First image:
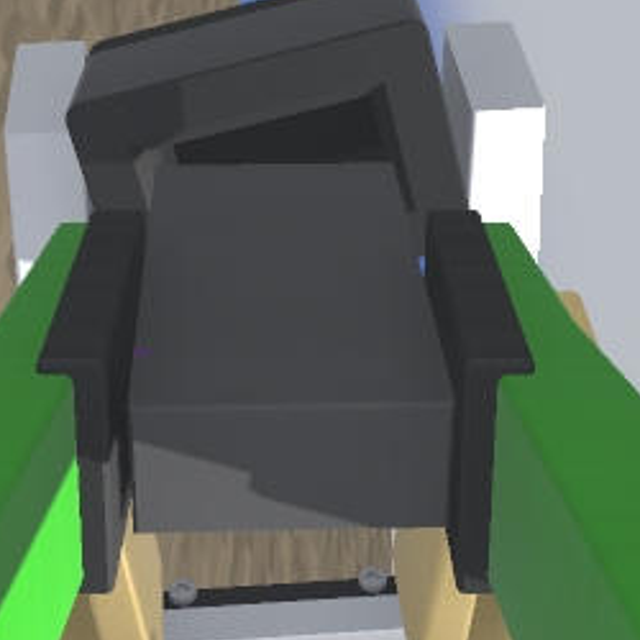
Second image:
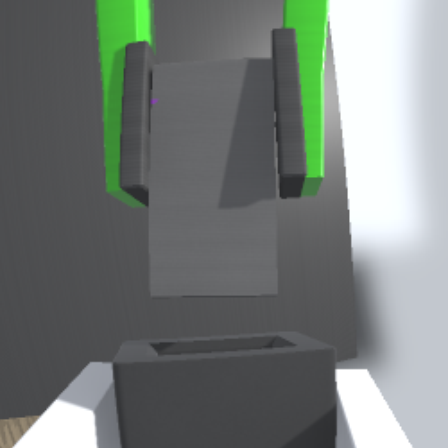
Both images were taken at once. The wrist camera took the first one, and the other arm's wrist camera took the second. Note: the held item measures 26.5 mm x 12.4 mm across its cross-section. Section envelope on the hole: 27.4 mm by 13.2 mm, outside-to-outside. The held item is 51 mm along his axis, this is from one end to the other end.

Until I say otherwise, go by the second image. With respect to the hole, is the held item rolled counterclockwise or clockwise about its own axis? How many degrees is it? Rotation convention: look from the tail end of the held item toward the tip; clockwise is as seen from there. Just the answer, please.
Clockwise, 14.5 degrees
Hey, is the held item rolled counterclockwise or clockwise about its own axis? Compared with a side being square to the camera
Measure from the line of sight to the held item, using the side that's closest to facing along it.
Clockwise
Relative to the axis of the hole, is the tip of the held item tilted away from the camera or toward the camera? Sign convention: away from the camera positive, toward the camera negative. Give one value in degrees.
1.9
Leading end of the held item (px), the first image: (274, 212)
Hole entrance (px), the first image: (273, 178)
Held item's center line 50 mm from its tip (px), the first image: (291, 460)
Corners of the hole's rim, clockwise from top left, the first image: (148, 155), (371, 100), (396, 200), (179, 253)
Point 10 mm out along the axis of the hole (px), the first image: (273, 209)
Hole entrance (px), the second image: (218, 345)
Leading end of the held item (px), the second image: (216, 295)
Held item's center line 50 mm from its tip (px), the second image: (215, 76)
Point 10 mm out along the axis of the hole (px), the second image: (216, 299)
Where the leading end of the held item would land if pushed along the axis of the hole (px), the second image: (218, 345)
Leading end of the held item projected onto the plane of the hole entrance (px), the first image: (273, 177)
